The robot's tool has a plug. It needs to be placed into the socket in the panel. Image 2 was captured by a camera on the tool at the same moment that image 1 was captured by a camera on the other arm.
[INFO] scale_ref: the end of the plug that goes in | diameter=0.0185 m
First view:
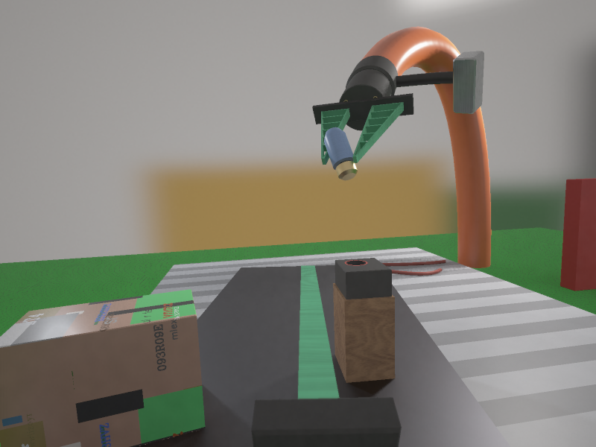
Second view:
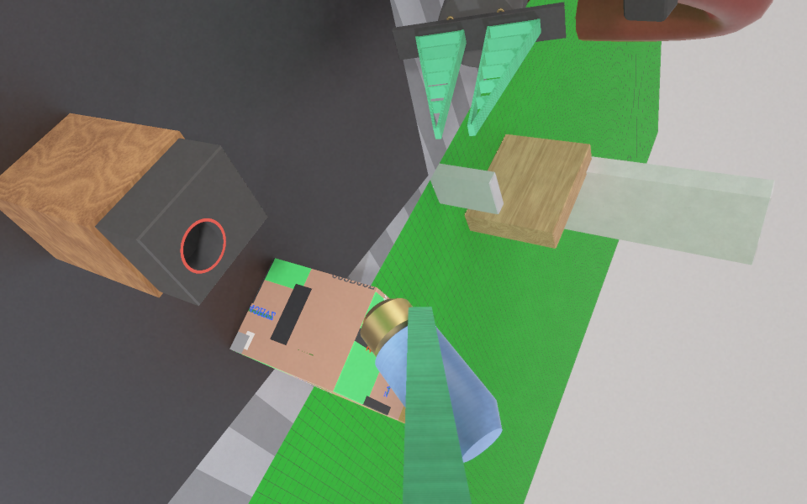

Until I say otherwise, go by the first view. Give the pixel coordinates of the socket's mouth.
[356, 262]

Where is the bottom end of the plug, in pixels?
[348, 176]

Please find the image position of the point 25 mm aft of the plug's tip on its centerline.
[340, 154]

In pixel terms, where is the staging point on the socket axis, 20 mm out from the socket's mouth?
[355, 241]

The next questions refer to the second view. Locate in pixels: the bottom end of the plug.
[380, 313]

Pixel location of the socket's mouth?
[204, 246]

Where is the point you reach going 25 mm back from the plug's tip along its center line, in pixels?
[426, 373]

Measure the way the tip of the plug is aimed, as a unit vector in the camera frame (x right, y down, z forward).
[-0.56, -0.65, 0.51]

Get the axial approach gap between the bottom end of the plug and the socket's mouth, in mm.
81 mm

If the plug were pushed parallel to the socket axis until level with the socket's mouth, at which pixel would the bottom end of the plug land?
[206, 258]

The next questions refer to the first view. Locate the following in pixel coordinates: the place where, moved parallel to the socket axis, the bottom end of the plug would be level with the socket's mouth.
[350, 262]

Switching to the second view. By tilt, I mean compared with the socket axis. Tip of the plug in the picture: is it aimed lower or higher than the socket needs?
higher

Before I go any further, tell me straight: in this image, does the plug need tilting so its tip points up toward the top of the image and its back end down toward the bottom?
No

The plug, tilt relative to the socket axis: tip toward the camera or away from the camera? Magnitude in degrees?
away, 3°

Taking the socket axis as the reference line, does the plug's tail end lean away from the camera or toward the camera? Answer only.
toward

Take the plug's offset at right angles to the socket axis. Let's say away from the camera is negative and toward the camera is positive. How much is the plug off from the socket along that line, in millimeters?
-3 mm

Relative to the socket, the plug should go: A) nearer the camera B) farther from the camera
A
